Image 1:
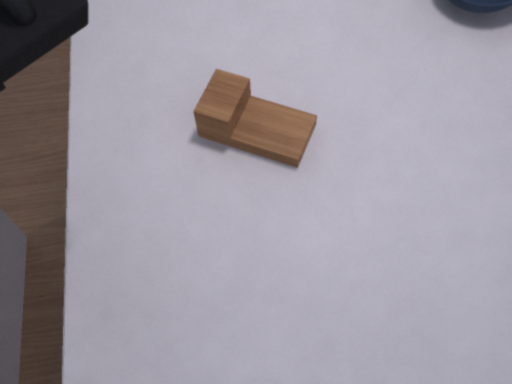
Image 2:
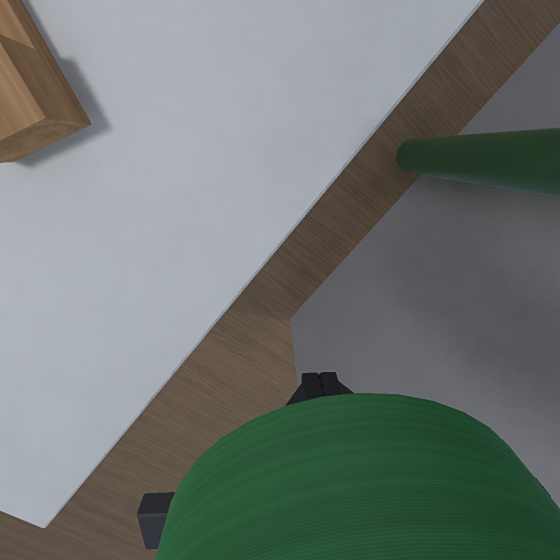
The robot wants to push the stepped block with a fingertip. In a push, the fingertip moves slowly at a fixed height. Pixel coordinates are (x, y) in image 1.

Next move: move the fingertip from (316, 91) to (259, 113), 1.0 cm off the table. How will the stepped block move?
It slides, and turns clockwise by about 20° (seen from above).
